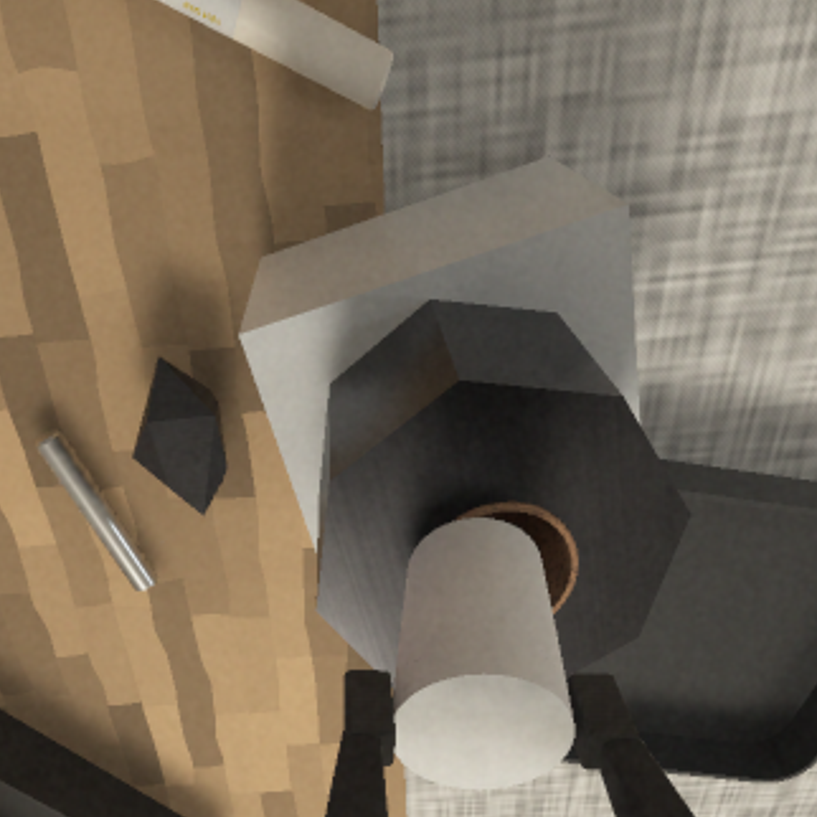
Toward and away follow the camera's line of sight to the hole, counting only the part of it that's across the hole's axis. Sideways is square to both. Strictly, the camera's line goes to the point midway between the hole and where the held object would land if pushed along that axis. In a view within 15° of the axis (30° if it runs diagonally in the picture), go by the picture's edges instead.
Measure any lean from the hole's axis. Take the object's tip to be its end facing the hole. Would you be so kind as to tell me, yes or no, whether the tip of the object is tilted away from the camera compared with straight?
No
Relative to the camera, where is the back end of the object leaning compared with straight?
Away from the camera
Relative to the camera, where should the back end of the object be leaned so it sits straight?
Toward the camera
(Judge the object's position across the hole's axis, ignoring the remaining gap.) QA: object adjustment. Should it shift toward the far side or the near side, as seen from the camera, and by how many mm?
Far side, 5 mm
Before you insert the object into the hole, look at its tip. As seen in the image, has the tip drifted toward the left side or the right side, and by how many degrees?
The right side, 8 degrees
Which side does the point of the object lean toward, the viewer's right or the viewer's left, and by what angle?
The viewer's right, 8°
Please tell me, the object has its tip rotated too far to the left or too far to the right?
Too far to the right.
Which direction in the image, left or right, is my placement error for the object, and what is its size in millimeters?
Left, 5 mm
